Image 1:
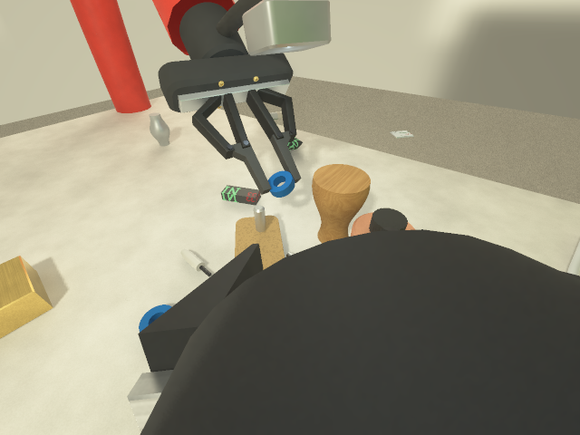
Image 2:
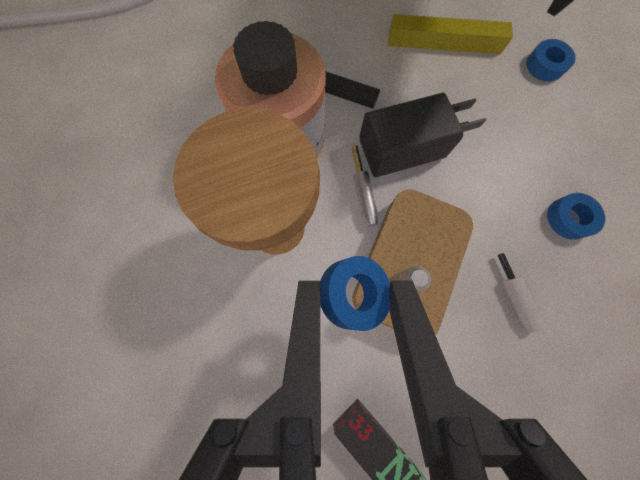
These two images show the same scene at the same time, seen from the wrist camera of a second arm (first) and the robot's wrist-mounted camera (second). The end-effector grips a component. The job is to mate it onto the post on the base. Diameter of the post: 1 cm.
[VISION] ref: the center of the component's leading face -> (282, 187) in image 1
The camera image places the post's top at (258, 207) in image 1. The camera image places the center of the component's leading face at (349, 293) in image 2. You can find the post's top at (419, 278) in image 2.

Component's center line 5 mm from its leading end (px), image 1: (280, 183)
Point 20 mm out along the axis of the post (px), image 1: (256, 188)
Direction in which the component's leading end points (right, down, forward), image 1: [0.34, 0.53, 0.77]
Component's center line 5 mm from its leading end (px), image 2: (356, 292)
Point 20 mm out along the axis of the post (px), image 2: (441, 272)
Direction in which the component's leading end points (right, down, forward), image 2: [-0.42, 0.23, 0.88]
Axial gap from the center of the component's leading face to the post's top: 7.6 mm
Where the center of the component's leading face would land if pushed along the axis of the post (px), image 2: (347, 294)
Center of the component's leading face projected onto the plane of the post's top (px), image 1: (282, 193)
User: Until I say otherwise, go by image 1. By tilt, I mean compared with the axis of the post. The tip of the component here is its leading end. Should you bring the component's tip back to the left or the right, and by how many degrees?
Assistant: The left, 21°
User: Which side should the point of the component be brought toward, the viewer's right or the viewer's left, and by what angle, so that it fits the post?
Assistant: The viewer's left, 21°
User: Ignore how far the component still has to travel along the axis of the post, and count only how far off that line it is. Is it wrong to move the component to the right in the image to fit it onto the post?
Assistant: Yes
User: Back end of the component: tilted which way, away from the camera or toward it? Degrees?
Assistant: Toward the camera, 13°
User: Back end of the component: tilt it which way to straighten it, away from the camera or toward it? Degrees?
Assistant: Away from the camera, 13°
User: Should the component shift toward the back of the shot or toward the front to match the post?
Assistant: Toward the front
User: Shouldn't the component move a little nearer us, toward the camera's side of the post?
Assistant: Yes
